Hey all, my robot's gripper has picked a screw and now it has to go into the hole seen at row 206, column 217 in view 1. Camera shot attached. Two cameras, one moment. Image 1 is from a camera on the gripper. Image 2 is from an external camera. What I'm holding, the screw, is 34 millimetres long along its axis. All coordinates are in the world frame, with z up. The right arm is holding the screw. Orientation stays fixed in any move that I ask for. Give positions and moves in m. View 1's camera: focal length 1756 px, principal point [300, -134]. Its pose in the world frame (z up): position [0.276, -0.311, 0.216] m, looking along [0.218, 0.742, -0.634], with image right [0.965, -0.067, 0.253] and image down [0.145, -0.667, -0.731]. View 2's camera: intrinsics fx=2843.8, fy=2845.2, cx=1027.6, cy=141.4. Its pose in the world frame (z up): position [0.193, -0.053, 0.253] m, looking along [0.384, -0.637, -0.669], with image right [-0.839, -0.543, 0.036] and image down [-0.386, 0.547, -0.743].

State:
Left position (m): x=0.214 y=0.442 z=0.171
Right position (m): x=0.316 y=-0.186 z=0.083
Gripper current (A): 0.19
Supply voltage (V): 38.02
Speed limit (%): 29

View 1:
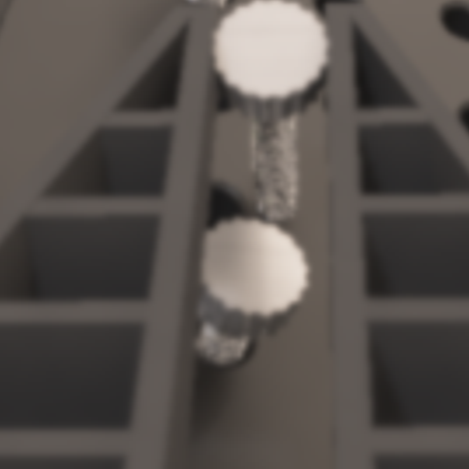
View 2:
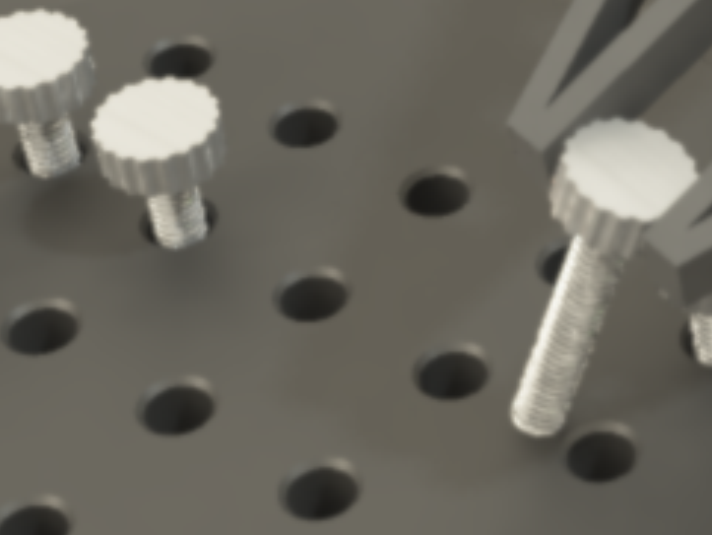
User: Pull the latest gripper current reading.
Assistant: 0.19 A

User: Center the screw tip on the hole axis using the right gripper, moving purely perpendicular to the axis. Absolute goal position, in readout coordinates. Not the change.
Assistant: x=0.309 y=-0.187 z=0.083
